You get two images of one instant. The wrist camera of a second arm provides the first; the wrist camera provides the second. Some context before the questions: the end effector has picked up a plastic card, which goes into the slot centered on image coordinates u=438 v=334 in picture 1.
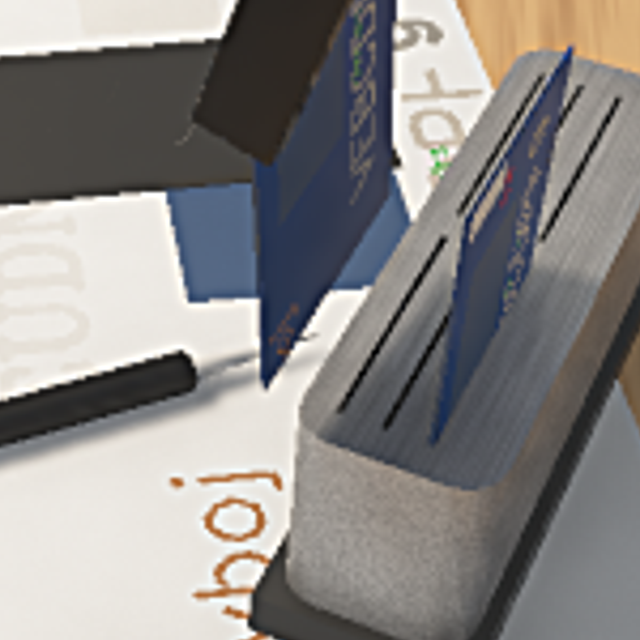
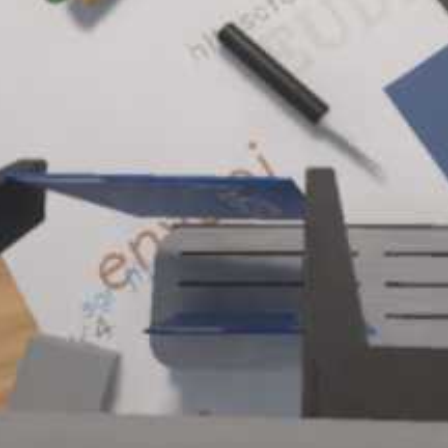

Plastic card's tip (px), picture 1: (329, 288)
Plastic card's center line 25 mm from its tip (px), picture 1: (328, 187)
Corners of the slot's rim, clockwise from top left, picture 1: (482, 251), (488, 253), (389, 426), (383, 424)
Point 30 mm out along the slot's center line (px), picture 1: (457, 211)
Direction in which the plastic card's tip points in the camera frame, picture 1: [0.03, 0.65, 0.76]
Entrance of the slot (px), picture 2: (269, 284)
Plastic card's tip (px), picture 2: (229, 218)
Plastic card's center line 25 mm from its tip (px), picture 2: (212, 209)
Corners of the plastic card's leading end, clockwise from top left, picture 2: (143, 214), (317, 218), (317, 221), (143, 217)
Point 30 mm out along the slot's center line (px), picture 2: (264, 288)
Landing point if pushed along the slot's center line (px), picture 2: (233, 220)
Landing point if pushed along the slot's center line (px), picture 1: (324, 340)
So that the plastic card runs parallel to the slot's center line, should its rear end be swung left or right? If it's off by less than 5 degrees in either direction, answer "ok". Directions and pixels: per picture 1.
ok
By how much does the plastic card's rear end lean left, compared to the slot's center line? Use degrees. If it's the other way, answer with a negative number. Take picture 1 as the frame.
+4
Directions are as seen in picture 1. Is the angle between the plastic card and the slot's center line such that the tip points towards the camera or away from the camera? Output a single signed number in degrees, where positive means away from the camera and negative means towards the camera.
+4
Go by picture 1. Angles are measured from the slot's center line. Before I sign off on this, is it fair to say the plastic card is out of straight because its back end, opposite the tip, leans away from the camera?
No
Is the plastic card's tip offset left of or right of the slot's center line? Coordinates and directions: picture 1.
Left
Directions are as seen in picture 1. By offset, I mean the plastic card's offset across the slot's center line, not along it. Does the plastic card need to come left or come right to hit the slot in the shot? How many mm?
Right, 21 mm
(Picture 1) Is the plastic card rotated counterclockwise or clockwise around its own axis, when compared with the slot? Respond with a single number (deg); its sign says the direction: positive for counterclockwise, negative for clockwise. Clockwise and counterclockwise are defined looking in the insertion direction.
-1
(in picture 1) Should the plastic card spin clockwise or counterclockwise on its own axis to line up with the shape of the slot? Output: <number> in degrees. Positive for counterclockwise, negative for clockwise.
+1
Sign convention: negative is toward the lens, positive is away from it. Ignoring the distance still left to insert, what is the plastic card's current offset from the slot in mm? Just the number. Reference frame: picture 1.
-5
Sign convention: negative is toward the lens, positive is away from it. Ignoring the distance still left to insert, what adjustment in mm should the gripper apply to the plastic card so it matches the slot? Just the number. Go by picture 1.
5
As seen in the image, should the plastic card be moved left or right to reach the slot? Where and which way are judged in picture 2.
Right
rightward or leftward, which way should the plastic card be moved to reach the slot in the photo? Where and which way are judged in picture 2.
rightward
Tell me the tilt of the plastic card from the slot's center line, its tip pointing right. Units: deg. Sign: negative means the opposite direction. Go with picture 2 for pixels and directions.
+5
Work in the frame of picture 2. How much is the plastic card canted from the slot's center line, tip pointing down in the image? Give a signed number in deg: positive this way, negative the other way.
+2
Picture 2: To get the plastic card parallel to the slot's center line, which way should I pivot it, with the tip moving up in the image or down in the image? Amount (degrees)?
2 degrees up
